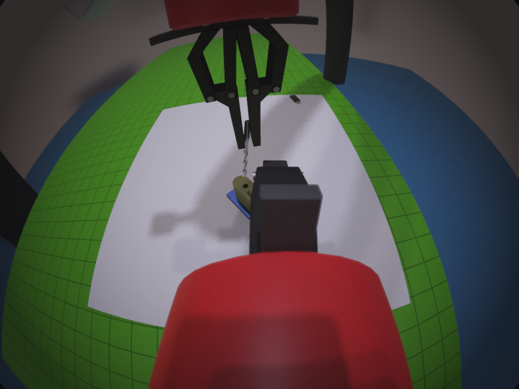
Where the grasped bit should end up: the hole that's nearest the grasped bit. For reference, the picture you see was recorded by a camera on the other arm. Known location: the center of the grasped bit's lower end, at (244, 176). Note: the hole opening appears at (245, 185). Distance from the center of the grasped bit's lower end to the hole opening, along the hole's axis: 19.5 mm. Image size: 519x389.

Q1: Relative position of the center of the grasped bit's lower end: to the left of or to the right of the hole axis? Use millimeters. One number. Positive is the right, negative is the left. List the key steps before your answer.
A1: Leading end at (244, 176), hole at (245, 185)
Gap along the axis ≈ 19.5 mm
Pushed straight in, it lands at (246, 187)
Its miss has a component of 0.4 px to the right
Scale that way ≈ 0.86 px/mm
Offset = 0.4 / 0.86 = 0.5 mm
So: 0.5

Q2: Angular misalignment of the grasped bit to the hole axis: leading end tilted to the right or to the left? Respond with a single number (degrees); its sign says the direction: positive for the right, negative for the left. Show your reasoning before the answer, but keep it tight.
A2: Leading end at (244, 176)
50 mm back along its center line: (246, 139)
If it were straight, that would be at (238, 139)
The difference has a component of 8.2 px to the right
At about 1.11 px/mm, that's 8.2 / 1.11 = 7.4 mm
Its upper end leans asin(7.4 / 50) = 9° that way, so its leading end points to the left
So: -9

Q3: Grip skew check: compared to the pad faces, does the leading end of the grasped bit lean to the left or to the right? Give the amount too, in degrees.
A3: left, 9°

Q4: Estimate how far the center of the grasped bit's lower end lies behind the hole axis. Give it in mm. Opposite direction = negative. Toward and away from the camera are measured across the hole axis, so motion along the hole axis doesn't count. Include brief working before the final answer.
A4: Leading end at (244, 176), hole at (245, 185)
Gap along the axis ≈ 19.5 mm
Pushed straight in, it lands at (246, 187)
Its miss has a component of 1.5 px toward the viewer
Scale that way ≈ 0.66 px/mm
Offset = 1.5 / 0.66 = 2.3 mm
So: -2.3

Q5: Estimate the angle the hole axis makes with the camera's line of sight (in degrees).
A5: 40°

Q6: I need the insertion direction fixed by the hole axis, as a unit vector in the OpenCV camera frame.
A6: [0.05, 0.60, 0.80]

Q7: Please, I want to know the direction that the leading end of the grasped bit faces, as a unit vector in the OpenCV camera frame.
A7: [-0.09, 0.61, 0.79]

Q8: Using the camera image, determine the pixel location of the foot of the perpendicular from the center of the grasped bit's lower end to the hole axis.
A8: (243, 174)
